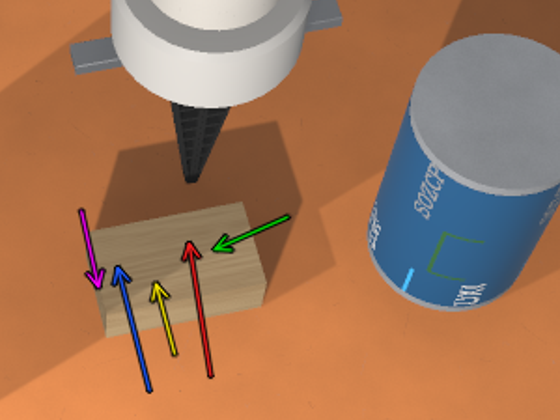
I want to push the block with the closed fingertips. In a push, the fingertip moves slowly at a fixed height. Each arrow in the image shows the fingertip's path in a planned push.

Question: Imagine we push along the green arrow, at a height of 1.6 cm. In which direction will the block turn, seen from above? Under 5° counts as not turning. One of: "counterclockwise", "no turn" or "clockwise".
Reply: no turn
